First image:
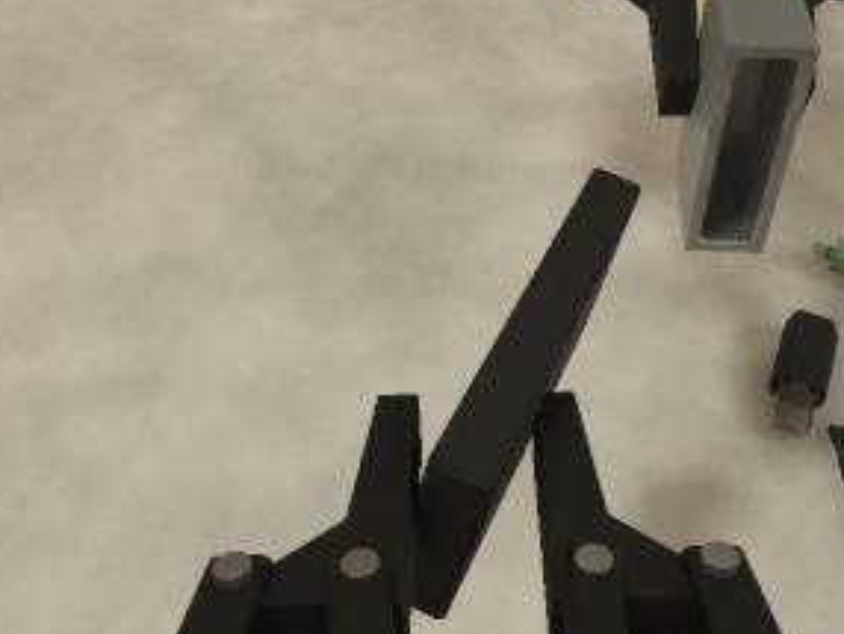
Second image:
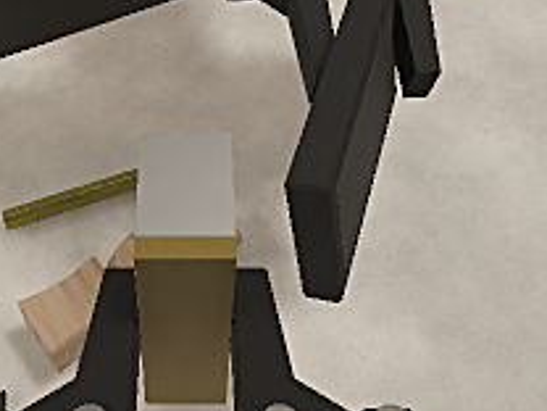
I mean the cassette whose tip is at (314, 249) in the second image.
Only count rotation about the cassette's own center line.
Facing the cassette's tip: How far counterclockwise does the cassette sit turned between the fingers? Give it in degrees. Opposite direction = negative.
+11.9

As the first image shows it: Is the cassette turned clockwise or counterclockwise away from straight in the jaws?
clockwise
